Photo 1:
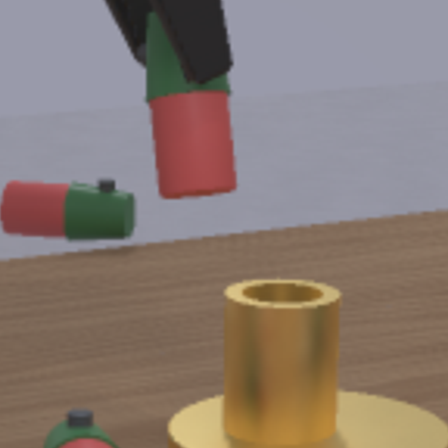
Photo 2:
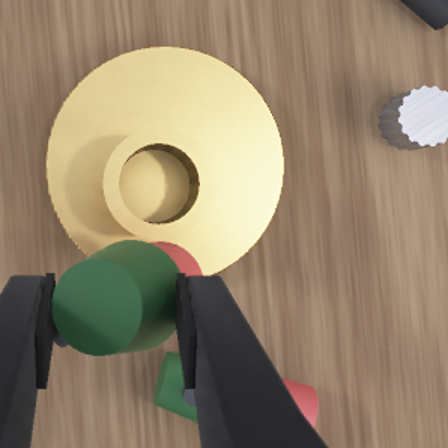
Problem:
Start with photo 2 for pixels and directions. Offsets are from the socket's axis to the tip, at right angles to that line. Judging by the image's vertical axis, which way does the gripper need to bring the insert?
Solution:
Up

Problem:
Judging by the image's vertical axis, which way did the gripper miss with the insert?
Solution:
Down

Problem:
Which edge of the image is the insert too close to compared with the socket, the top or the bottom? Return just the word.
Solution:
bottom

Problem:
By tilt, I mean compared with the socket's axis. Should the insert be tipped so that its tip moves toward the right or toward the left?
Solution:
Its tip should move toward the left.

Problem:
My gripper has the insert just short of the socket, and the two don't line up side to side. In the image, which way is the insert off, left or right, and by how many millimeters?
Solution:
Left, 1.2 mm

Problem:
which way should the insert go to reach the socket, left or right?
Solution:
right

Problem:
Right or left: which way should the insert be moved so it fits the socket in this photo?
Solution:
right
